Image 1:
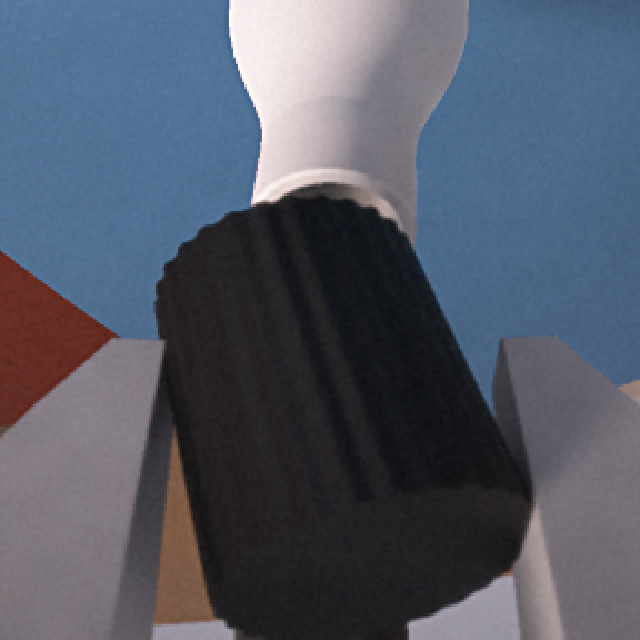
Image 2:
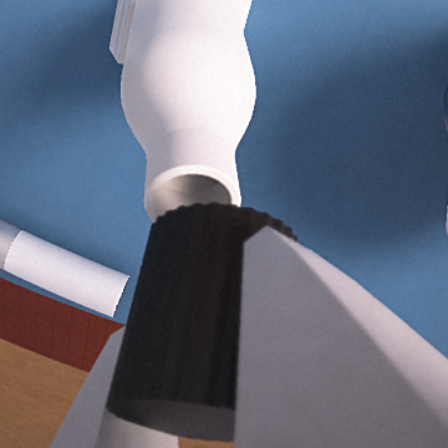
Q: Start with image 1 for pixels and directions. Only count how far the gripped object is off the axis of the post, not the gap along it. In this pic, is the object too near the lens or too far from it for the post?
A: Too near

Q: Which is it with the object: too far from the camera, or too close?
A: Too close to the camera, 3 mm.

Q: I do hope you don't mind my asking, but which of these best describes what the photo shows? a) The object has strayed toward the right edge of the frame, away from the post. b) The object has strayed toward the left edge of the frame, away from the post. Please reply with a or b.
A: b

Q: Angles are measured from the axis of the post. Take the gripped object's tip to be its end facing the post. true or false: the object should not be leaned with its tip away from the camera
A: true

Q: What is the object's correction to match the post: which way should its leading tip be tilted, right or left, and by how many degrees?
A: Right, 17 degrees
